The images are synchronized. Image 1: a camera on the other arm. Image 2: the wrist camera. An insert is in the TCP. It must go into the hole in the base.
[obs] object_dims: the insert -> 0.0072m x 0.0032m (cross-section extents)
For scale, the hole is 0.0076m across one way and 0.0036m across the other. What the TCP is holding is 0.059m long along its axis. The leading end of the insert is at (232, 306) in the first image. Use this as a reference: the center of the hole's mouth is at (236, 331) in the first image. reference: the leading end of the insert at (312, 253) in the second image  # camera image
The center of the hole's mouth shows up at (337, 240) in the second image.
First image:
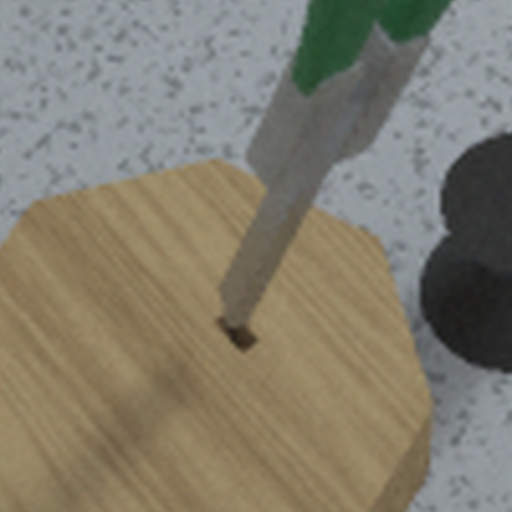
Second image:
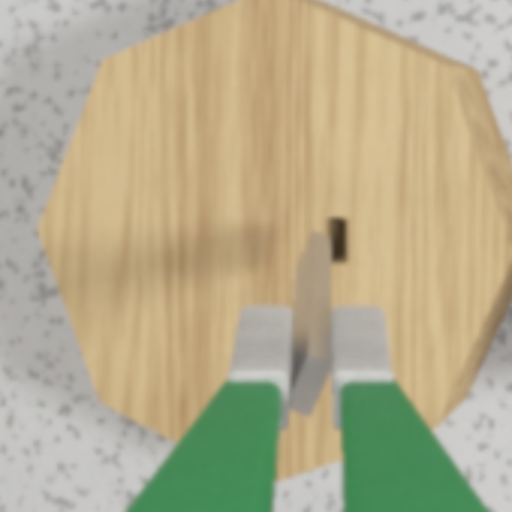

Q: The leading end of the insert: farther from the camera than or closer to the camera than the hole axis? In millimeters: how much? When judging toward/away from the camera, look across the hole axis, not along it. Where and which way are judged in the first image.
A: 1.4 mm closer

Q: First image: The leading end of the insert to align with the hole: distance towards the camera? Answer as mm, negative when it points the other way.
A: -1.4

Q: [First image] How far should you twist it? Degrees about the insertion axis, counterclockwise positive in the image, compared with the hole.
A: +23

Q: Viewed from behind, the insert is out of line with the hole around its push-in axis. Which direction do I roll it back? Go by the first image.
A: Counterclockwise

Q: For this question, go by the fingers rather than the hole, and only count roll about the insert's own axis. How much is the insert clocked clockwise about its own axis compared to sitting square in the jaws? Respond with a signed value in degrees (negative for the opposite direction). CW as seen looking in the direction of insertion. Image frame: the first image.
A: +23
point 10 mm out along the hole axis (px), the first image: (232, 301)
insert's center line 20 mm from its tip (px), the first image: (267, 239)
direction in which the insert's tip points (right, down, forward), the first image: [-0.31, 0.42, 0.85]
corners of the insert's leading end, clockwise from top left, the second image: (312, 229), (331, 237), (313, 278), (294, 270)
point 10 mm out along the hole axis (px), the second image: (319, 246)
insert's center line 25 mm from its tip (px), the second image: (311, 300)
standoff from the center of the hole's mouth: 11.1 mm
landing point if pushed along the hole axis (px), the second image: (332, 247)
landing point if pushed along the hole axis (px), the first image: (237, 338)

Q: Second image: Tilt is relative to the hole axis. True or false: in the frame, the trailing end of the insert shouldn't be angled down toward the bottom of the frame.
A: True

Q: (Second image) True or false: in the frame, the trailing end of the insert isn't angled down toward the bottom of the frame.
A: False
